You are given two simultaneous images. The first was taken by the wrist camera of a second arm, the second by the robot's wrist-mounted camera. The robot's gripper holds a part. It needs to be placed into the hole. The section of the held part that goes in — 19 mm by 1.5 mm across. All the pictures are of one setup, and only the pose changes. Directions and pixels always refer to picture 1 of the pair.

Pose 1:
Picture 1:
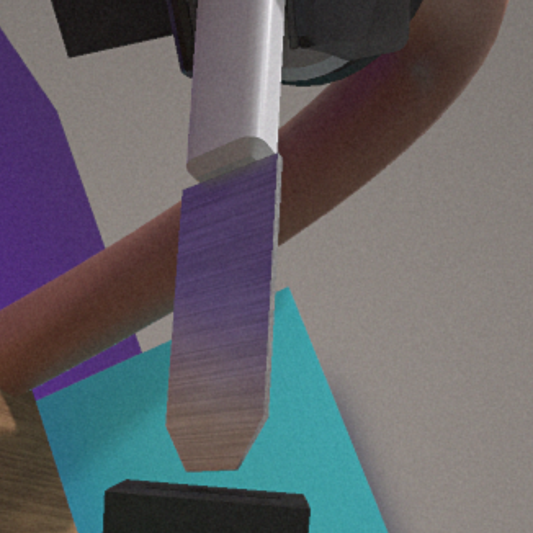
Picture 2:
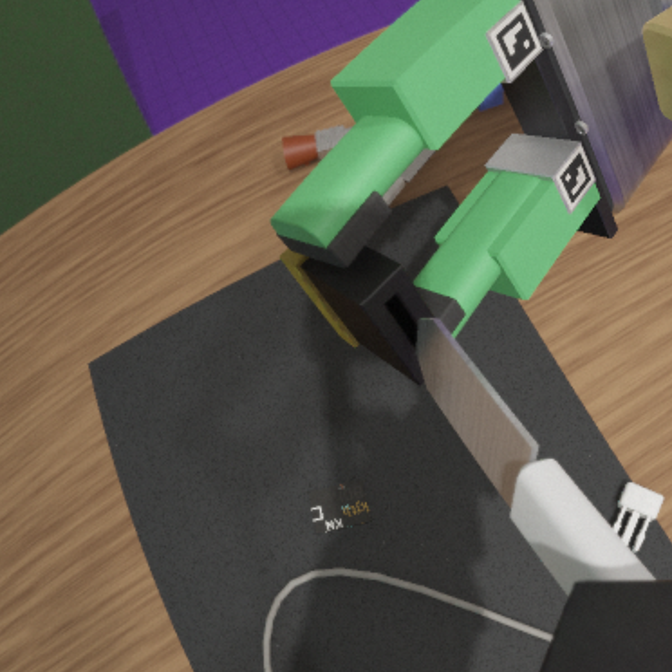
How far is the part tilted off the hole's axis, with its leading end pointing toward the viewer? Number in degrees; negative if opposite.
15
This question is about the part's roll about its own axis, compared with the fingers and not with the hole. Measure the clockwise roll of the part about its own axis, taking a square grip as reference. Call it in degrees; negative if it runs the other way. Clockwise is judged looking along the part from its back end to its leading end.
18
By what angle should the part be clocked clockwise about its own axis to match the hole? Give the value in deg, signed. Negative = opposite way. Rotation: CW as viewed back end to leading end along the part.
-31
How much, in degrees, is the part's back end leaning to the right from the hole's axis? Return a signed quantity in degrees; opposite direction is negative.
-1
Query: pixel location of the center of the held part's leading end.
(211, 471)
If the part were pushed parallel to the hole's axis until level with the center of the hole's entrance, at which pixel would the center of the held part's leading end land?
(209, 491)
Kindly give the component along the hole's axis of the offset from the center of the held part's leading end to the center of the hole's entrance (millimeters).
3.2

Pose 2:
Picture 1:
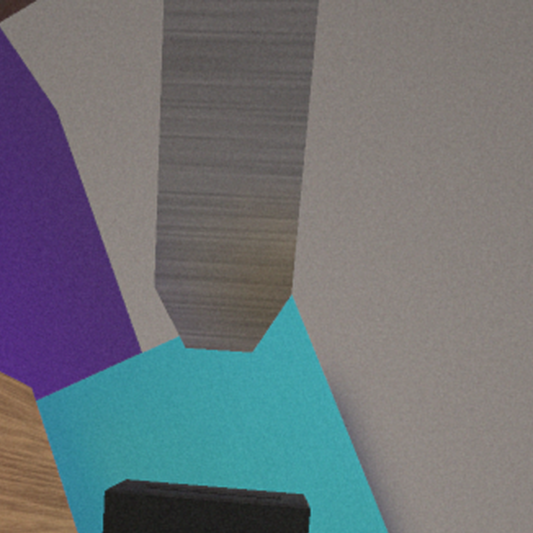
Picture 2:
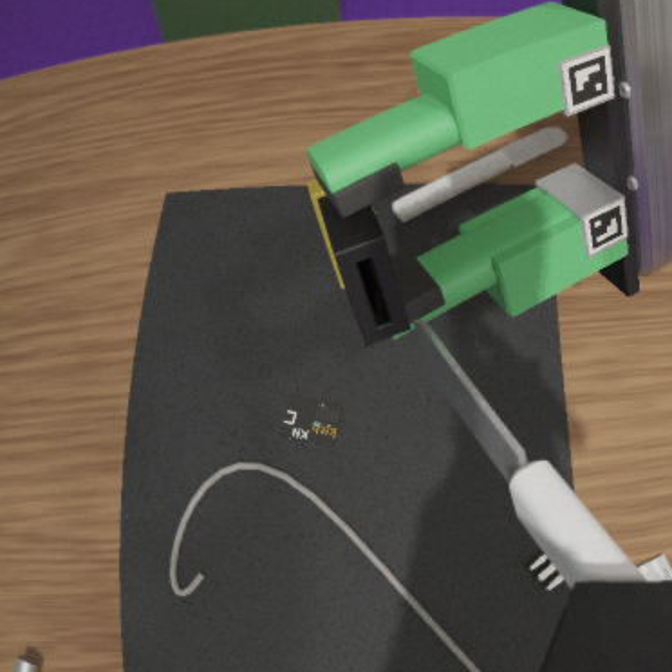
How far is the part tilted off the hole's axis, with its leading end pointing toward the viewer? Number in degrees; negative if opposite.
-7
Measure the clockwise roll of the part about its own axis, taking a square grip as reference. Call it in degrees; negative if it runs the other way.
0
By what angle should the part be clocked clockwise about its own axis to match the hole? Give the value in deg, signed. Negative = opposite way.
0
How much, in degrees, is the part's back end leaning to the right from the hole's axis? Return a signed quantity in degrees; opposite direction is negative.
-1
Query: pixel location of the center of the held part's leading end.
(219, 350)
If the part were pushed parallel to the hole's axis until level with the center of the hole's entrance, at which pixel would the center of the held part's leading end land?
(208, 497)
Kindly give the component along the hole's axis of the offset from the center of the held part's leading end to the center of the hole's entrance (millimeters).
21.2

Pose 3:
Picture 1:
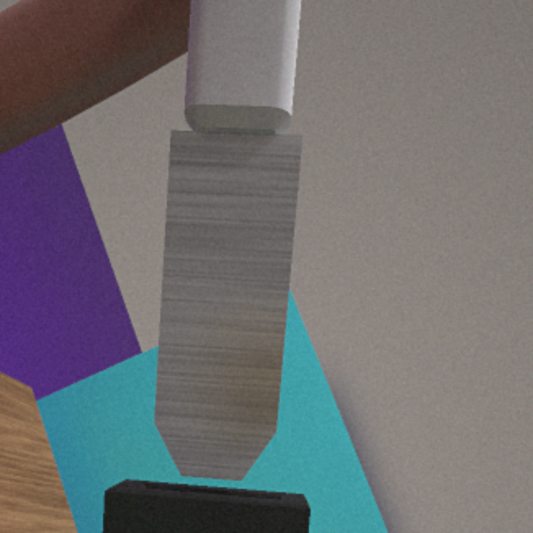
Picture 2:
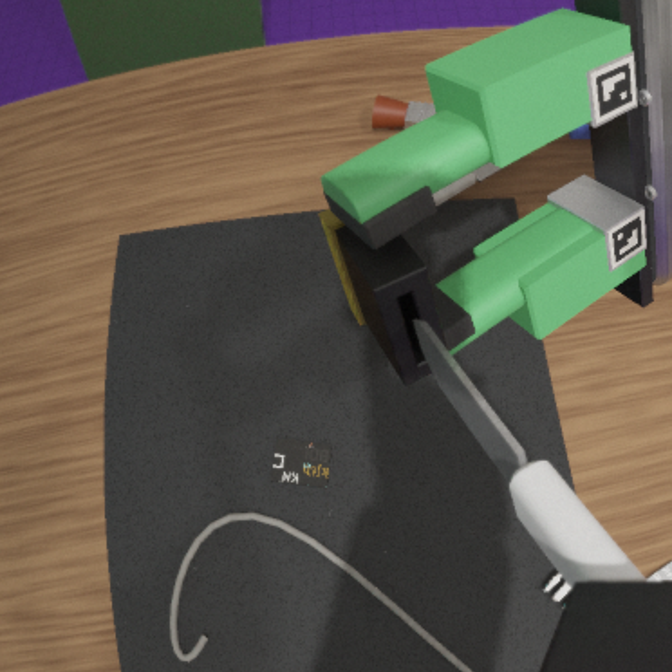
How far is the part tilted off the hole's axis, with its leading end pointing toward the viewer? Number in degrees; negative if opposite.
0
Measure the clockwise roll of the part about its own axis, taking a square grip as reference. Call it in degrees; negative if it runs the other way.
0
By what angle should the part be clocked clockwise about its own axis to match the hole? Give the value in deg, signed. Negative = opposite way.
0
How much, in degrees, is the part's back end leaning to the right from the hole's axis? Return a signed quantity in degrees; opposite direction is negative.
0
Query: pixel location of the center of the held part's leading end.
(211, 478)
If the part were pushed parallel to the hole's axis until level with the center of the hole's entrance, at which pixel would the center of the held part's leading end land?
(210, 491)
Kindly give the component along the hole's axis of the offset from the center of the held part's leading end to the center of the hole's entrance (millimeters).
2.1

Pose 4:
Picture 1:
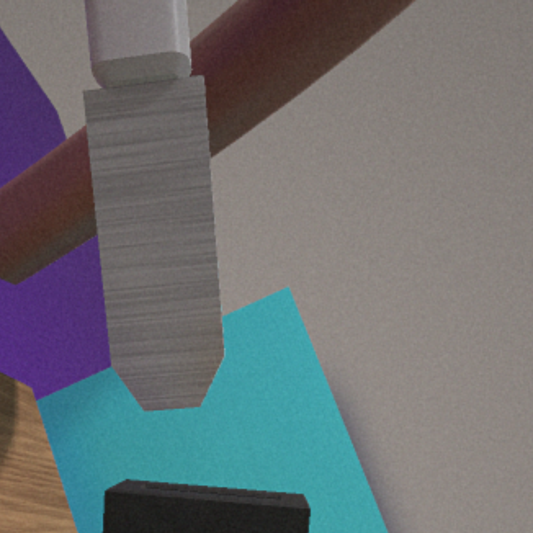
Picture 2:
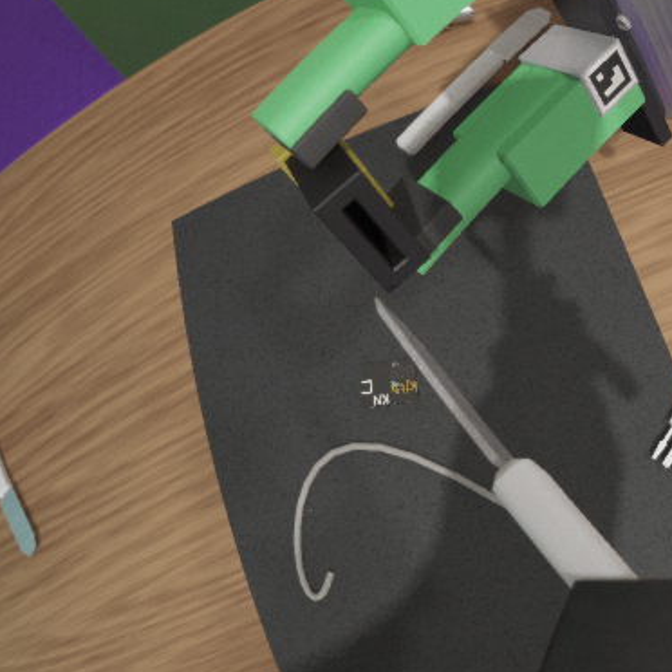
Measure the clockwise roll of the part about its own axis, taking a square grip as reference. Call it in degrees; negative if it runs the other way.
-21
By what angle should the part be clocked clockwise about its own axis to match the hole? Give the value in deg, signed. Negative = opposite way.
0
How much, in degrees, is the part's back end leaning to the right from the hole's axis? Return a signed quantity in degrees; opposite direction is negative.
-9
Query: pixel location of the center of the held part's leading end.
(172, 409)
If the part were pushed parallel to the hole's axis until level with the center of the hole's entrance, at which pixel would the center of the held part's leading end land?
(167, 481)
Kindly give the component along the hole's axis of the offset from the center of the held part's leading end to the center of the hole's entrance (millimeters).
12.3

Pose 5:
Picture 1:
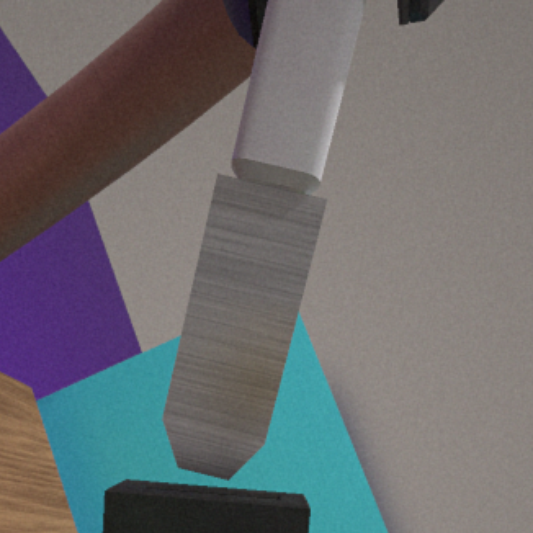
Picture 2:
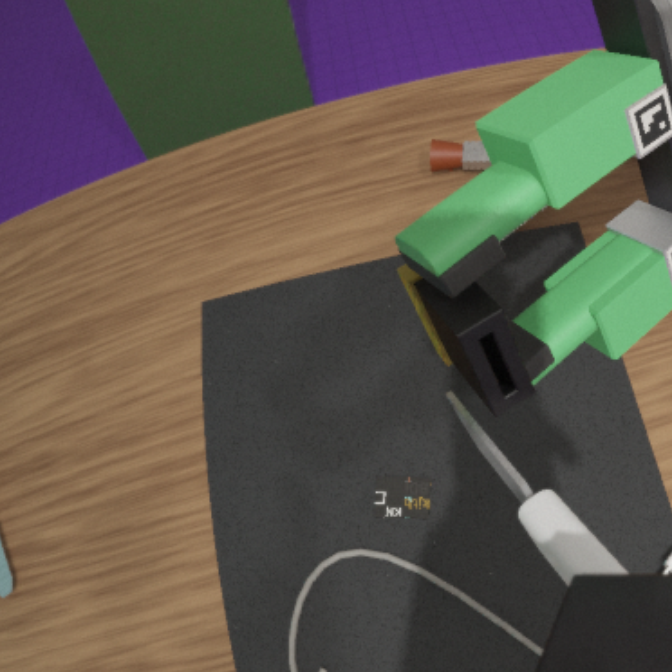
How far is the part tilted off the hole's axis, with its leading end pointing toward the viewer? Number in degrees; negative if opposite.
-1
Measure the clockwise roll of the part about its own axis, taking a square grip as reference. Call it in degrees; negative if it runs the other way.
-9
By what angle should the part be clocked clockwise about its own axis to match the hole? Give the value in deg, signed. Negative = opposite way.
1
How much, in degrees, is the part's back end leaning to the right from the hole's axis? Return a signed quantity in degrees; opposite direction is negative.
9
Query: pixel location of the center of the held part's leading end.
(203, 473)
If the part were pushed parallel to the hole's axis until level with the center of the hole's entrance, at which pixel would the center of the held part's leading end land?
(202, 479)
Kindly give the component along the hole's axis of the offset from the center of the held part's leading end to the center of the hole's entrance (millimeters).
0.9
